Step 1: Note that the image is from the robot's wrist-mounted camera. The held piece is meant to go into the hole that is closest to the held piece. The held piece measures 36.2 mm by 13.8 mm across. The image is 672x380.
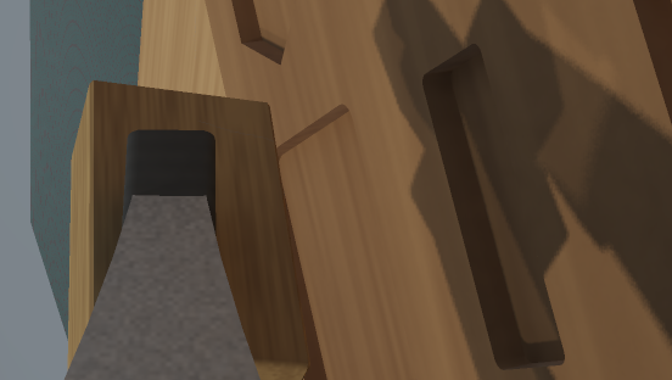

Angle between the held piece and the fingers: 87 degrees
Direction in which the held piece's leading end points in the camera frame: [0.97, 0.13, 0.20]
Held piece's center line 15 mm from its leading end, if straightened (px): [140, 283]

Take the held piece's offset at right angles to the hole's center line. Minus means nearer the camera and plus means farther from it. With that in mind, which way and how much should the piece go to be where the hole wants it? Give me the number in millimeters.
+1.4 mm

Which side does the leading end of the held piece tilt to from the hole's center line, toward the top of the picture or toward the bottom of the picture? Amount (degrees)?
16 degrees down

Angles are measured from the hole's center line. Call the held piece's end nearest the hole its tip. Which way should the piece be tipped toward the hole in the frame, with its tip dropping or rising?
rising

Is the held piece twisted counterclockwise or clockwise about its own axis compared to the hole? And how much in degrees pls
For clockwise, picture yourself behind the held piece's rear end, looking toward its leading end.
30 degrees counterclockwise

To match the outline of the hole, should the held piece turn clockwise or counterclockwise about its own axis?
Clockwise
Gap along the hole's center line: 28.7 mm

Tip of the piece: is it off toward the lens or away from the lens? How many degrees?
Toward the lens, 3°
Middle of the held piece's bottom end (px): [271, 258]
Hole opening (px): [487, 208]
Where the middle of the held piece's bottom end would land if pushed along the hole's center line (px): [496, 215]
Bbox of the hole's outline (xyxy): [420, 40, 567, 370]
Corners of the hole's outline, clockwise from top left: [420, 76], [477, 40], [567, 364], [497, 370]
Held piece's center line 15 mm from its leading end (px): [137, 245]
